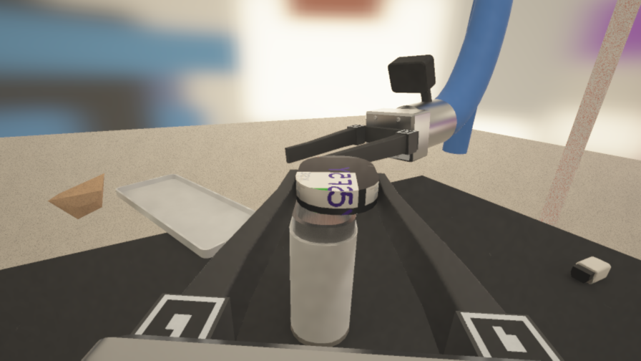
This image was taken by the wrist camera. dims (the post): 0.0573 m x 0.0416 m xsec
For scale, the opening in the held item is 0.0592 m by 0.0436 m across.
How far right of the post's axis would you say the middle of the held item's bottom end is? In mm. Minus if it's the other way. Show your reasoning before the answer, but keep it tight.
Lower end at [336, 191], post at [324, 206]
Gap along the axis ≈ 17.1 mm
Pushed straight on, it lands at [335, 215]
Its miss has a component of 11.4 px right
Scale that way ≈ 1.51 px/mm
Offset = 11.4 / 1.51 = 7.5 mm
Answer: 7.5

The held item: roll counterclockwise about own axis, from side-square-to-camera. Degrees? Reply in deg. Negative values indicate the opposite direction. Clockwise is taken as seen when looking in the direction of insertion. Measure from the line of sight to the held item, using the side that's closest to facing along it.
1

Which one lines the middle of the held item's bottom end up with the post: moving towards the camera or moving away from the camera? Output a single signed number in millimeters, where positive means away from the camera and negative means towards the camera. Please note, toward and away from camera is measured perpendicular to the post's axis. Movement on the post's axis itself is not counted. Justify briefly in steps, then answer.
Lower end at [336, 191], post at [324, 206]
Gap along the axis ≈ 17.1 mm
Pushed straight on, it lands at [335, 215]
Its miss has a component of 9.1 px towards the camera
Scale that way ≈ 0.7 px/mm
Offset = 9.1 / 0.7 = 13.0 mm
Answer: 13.0

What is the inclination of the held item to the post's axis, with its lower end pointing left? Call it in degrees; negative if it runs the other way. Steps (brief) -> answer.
Lower end at [336, 191]
10 mm back along its center line: [336, 175]
If it were straight, that would be at [337, 175]
The difference has a component of 0.4 px left
At about 1.66 px/mm, that's 0.4 / 1.66 = 0.2 mm
Its back end leans asin(0.2 / 10) = 1° that way, so its lower end points right
Answer: -1

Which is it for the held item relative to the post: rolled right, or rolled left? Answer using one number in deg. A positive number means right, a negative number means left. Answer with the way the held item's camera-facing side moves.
-1
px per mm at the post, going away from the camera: 0.7
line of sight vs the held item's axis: 67 deg
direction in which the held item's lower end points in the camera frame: [0.00, 0.93, 0.36]
